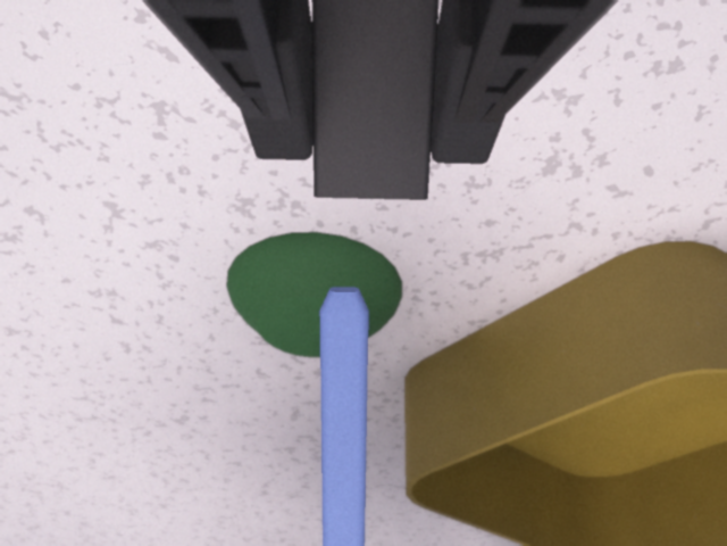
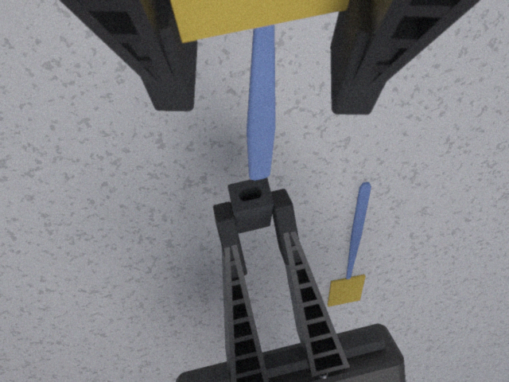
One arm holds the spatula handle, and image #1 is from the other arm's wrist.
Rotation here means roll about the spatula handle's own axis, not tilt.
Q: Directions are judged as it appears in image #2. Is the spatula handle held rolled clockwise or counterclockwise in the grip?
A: counterclockwise
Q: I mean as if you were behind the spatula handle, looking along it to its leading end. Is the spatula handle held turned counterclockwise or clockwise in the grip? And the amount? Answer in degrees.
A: counterclockwise, 14°
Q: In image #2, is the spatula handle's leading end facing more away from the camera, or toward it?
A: away
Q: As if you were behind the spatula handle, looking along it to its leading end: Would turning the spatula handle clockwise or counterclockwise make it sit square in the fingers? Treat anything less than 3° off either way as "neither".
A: clockwise
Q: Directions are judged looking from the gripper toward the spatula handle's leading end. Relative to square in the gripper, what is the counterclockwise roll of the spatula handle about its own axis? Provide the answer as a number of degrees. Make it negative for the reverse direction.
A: 14
